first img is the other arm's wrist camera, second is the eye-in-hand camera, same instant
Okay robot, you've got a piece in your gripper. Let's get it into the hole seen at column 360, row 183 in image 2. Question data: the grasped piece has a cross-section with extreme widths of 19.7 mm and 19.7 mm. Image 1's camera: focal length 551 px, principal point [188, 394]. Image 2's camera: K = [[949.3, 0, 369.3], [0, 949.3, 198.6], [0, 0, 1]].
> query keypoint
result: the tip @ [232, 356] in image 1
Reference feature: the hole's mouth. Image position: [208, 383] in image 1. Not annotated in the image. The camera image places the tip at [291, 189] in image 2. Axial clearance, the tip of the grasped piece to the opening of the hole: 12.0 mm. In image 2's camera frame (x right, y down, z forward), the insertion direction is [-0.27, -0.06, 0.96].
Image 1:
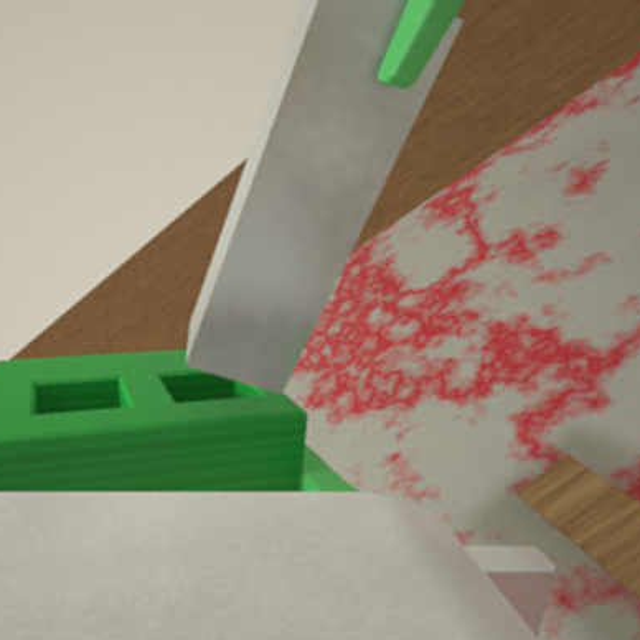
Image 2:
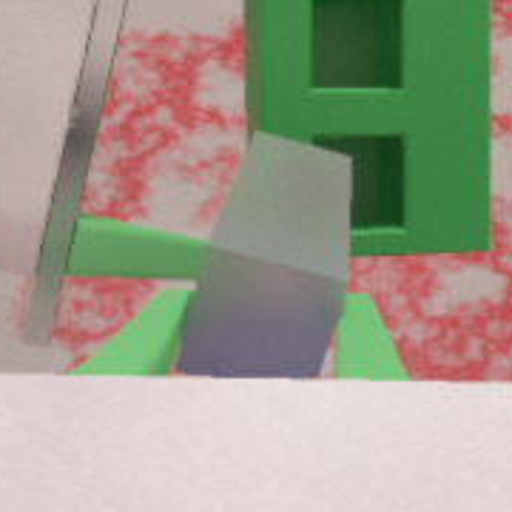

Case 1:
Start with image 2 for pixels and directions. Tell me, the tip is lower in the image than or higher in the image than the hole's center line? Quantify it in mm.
lower, 0.2 mm
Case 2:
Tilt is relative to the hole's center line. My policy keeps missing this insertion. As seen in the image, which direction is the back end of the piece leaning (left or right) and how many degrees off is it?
Left, 14 degrees
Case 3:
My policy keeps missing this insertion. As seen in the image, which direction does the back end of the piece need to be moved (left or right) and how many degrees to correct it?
Right, 14 degrees
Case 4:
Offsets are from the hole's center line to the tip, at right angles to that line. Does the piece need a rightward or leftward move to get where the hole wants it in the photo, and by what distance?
Rightward, 17.5 mm
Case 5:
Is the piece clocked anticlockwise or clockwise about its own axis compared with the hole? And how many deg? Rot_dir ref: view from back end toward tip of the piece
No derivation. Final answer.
clockwise, 15°
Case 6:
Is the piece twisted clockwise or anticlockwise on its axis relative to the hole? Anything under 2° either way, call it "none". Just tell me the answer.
clockwise
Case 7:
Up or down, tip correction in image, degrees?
Down 14°
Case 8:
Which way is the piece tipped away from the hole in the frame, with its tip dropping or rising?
rising
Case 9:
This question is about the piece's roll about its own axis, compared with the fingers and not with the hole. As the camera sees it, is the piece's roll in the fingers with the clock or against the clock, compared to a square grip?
with the clock
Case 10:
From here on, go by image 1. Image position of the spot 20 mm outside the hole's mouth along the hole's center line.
[210, 301]
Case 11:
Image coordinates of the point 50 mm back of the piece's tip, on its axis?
[340, 95]
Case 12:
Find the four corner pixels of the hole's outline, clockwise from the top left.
[159, 373], [234, 368], [262, 394], [176, 401]
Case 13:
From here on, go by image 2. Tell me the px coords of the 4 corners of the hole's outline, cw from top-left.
[313, 137], [404, 136], [404, 228], [314, 232]
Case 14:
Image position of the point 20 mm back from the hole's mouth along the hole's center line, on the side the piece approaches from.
[386, 188]
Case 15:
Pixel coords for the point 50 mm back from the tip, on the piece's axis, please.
[268, 289]
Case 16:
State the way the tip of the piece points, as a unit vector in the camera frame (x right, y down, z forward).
[-0.01, -0.31, 0.95]
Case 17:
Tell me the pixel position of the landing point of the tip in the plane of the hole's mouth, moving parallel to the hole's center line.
[280, 186]
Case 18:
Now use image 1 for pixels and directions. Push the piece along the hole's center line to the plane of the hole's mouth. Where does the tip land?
[230, 410]
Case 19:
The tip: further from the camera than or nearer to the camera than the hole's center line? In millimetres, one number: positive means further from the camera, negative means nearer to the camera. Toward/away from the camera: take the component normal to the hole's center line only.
-16.7
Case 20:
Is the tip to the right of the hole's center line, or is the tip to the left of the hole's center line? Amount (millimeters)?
right, 5.3 mm
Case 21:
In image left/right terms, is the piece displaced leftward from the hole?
No
